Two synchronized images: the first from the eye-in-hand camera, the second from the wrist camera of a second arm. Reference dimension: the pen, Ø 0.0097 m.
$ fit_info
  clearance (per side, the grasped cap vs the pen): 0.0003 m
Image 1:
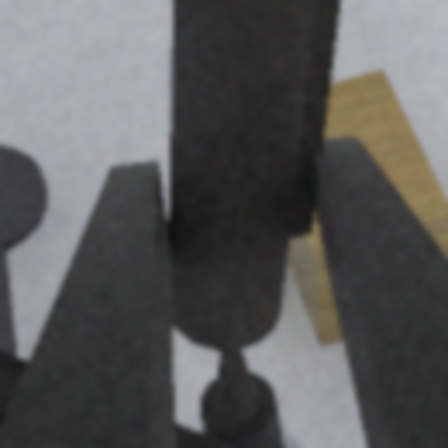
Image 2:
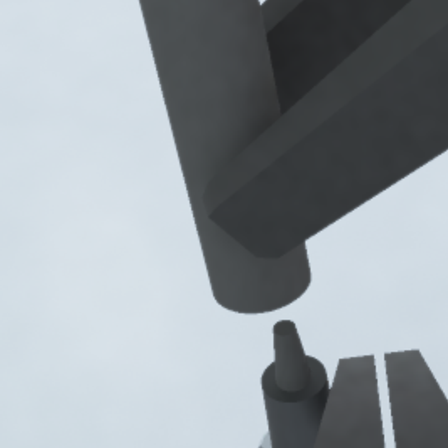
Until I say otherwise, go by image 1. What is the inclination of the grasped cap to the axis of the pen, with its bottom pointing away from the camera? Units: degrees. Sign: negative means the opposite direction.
0
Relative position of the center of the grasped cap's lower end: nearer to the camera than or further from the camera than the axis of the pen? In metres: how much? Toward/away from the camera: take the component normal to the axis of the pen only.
further, 0.002 m
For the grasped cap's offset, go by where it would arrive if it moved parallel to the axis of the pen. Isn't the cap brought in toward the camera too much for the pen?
No
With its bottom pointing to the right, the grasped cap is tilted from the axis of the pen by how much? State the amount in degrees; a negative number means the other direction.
-7
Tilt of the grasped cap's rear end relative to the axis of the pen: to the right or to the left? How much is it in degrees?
right, 7°
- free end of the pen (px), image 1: (231, 358)
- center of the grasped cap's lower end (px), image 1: (224, 304)
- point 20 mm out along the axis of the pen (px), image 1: (215, 247)
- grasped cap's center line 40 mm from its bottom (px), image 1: (241, 34)
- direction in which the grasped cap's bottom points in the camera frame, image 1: [-0.06, 0.68, 0.73]
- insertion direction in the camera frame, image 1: [0.06, 0.67, 0.74]
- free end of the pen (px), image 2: (284, 327)
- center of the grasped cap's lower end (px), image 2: (262, 284)
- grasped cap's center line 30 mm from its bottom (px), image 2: (212, 57)
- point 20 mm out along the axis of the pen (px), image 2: (260, 202)
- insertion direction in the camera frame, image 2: [0.07, 0.73, 0.68]
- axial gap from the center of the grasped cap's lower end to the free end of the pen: 0.008 m
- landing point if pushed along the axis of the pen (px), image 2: (271, 330)
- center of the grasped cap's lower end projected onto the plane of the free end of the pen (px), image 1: (230, 345)
